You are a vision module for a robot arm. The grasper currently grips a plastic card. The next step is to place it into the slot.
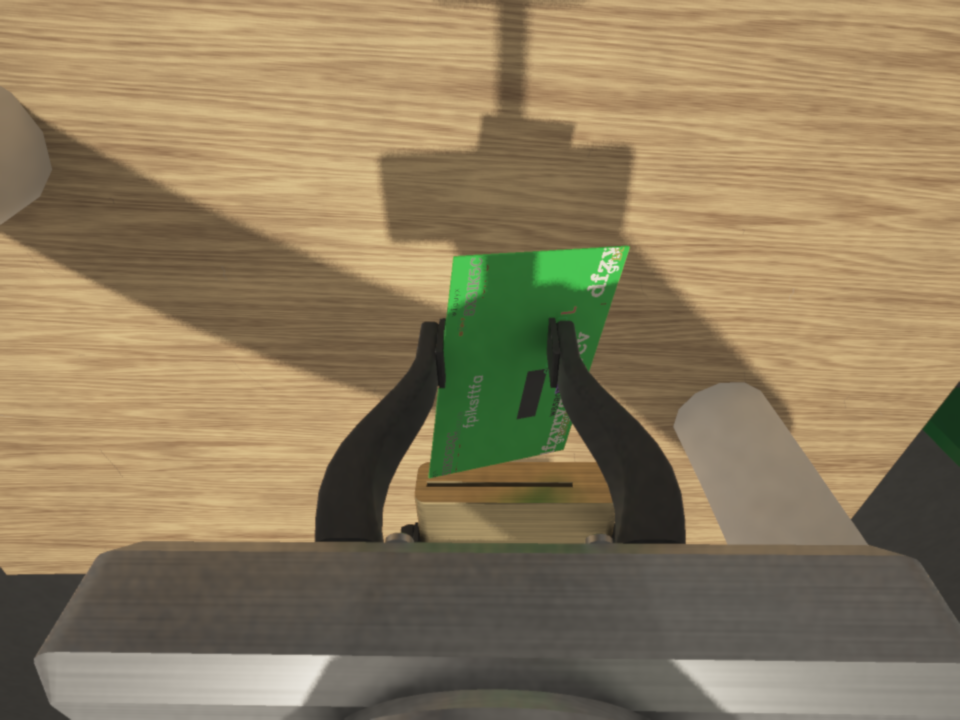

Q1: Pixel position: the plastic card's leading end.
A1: (499, 463)

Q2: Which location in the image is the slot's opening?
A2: (499, 484)

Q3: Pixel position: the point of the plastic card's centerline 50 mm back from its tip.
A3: (523, 355)

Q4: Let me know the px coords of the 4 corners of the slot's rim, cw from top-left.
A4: (427, 482), (571, 482), (572, 486), (427, 486)

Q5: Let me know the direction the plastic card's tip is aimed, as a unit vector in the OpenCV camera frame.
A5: [-0.13, 0.79, 0.61]

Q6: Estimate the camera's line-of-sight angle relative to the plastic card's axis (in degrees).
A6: 42.7°

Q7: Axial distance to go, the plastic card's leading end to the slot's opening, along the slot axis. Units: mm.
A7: 11.2 mm

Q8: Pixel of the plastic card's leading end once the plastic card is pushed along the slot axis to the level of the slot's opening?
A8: (499, 483)

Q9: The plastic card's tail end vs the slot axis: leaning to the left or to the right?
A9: Right

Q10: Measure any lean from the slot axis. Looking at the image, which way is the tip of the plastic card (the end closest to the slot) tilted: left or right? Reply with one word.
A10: left

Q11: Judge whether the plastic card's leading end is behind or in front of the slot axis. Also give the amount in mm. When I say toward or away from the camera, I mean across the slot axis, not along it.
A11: Behind, 0.5 mm

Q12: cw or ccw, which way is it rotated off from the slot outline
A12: ccw

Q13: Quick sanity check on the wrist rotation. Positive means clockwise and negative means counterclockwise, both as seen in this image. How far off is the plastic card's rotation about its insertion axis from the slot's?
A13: -22.5°

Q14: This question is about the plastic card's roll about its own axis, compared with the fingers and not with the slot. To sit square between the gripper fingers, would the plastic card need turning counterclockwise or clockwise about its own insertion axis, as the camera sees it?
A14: Clockwise

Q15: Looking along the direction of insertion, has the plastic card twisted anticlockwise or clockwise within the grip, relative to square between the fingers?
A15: anticlockwise
